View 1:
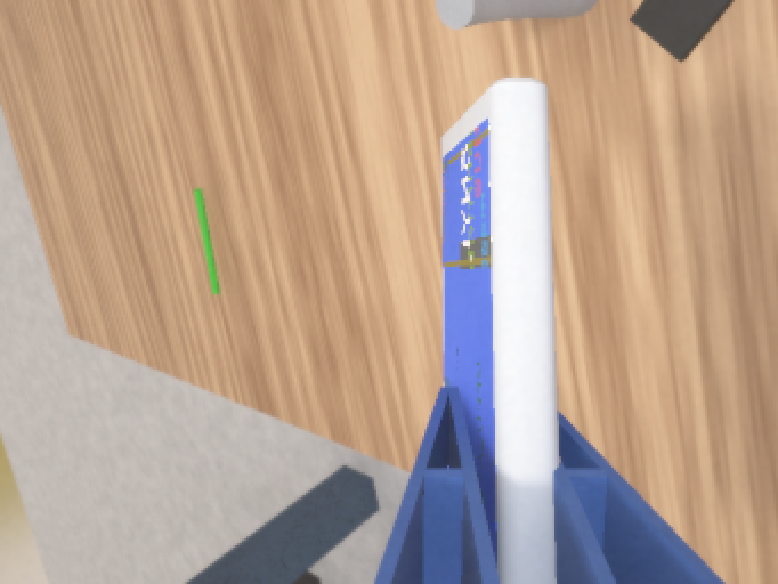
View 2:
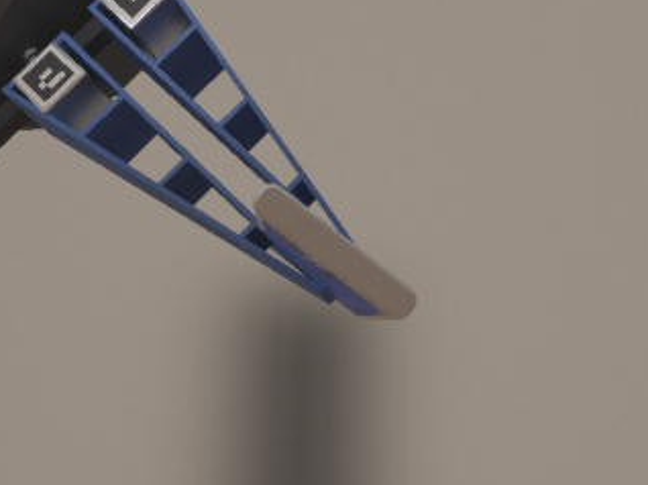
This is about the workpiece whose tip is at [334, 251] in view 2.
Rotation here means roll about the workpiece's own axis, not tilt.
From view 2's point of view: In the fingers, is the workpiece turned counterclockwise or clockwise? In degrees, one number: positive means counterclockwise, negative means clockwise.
7

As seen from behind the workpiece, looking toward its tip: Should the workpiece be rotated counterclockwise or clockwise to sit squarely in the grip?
Counterclockwise
